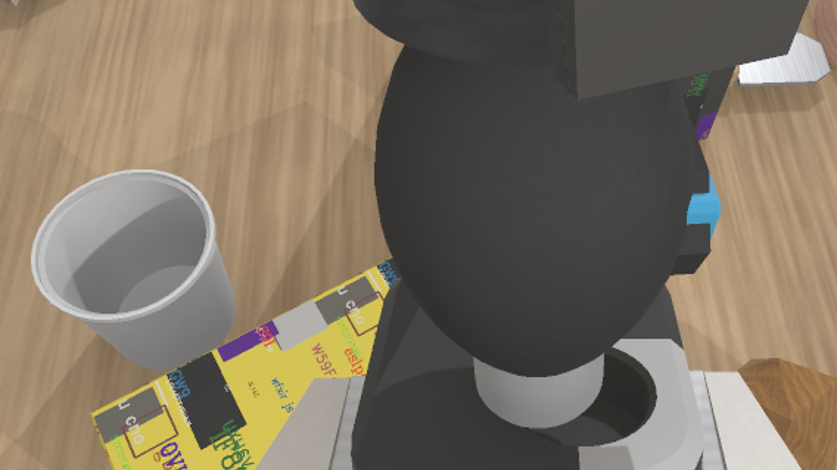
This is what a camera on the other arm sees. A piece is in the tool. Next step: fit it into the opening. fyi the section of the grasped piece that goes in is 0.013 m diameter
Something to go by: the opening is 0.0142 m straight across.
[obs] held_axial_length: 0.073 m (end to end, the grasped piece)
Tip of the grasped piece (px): [539, 376]
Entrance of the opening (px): [581, 390]
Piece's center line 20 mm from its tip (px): [536, 233]
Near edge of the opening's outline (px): [582, 441]
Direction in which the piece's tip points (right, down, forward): [-0.01, 0.78, 0.63]
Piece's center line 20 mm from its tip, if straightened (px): [540, 207]
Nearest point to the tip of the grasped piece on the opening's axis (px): [581, 378]
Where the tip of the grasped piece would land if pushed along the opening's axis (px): [539, 387]

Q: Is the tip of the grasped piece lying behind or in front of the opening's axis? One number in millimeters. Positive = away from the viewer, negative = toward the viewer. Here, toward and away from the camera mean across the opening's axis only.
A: 0.2

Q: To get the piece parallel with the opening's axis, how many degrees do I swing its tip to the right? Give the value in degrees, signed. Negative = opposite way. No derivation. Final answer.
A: 0

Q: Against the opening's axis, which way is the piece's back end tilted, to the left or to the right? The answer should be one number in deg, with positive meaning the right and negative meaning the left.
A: 0

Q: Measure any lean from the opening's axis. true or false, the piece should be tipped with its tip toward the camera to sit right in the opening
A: true

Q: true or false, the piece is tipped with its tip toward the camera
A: false
